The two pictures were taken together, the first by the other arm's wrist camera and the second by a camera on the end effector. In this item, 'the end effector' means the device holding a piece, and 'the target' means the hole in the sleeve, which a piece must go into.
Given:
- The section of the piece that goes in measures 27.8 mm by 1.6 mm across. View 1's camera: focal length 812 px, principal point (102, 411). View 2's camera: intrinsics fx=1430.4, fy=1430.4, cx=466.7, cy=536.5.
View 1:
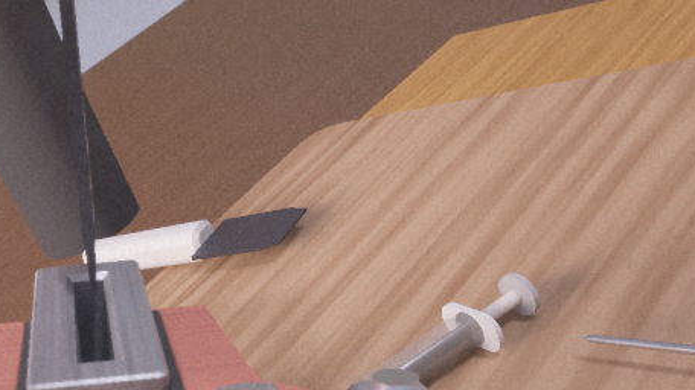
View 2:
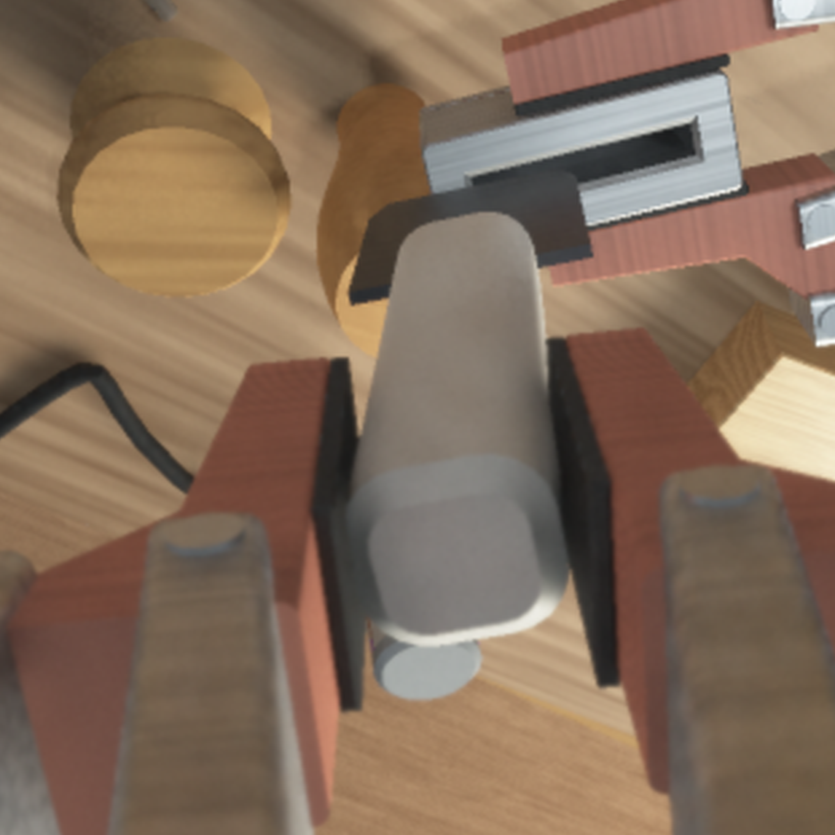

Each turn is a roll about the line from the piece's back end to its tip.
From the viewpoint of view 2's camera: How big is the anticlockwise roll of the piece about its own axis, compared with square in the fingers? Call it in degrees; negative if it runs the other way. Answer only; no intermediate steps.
7
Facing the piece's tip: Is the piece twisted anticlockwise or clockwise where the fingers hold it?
clockwise
